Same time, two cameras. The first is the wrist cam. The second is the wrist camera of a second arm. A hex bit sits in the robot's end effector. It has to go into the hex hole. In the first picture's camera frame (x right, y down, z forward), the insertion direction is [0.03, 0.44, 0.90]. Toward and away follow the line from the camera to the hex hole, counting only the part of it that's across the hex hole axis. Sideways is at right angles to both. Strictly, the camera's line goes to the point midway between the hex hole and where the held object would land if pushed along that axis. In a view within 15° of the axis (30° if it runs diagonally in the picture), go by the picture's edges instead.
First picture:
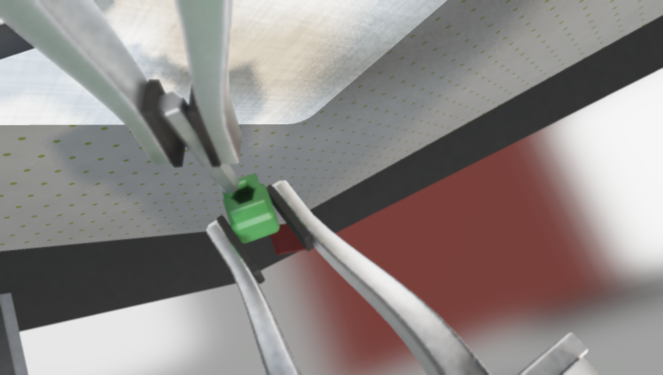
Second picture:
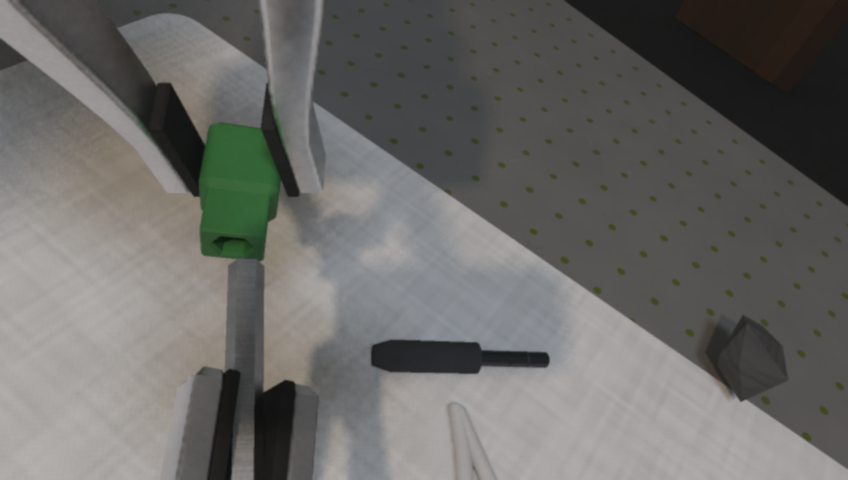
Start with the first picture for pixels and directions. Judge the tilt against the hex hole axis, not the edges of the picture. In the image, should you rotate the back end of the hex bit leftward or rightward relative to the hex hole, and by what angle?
Rightward, 5°
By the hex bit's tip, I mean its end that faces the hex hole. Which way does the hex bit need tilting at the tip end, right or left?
Left
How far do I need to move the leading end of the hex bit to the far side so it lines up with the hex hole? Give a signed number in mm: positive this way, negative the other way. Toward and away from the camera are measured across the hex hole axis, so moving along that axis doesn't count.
-3.2
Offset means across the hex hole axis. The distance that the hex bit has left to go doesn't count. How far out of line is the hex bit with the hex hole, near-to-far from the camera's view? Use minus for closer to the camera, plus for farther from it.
+3.2 mm
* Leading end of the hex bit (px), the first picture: [230, 184]
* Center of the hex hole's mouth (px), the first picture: [242, 192]
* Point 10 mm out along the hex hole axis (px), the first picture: [235, 177]
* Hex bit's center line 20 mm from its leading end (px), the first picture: [207, 154]
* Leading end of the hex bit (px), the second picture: [246, 263]
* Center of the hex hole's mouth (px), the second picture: [232, 247]
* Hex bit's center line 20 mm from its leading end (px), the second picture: [244, 367]
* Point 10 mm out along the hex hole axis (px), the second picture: [225, 297]
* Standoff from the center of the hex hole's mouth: 1.7 mm
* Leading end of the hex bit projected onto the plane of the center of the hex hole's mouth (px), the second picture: [247, 255]
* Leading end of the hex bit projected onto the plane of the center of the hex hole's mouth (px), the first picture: [231, 187]
